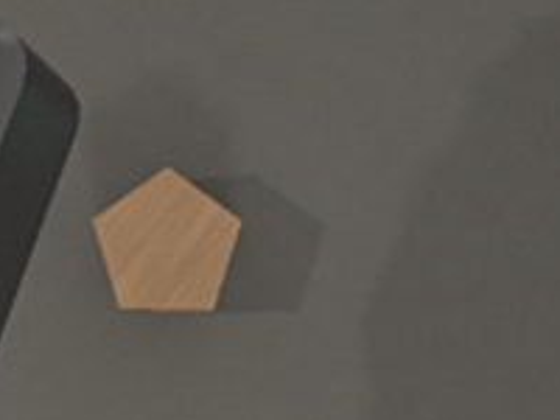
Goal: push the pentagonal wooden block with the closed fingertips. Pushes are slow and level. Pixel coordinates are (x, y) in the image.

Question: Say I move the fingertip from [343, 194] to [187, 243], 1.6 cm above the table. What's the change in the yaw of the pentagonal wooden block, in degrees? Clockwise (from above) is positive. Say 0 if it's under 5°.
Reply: 0
